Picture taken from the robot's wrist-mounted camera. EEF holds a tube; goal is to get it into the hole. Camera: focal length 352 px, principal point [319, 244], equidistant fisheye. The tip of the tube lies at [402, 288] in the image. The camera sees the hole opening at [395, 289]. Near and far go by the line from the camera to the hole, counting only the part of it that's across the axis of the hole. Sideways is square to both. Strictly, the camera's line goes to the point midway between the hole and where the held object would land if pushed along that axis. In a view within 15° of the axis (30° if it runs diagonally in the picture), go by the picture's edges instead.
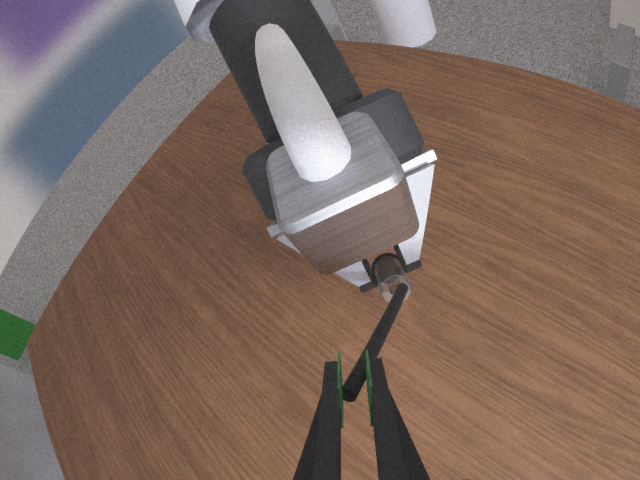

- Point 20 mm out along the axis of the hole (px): [402, 307]
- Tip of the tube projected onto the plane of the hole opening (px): [402, 287]

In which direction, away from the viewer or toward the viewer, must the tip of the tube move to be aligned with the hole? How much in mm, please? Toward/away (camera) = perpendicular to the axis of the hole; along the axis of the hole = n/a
0 mm

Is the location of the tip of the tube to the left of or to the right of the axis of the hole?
Right

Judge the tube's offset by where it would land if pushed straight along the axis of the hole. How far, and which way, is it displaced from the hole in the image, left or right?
4 mm right
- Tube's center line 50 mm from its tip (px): [377, 339]
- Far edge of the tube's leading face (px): [404, 293]

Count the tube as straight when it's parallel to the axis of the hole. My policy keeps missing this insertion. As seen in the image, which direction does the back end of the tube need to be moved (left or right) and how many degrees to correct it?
Right, 20 degrees
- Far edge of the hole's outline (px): [398, 295]
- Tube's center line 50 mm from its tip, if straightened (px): [424, 339]
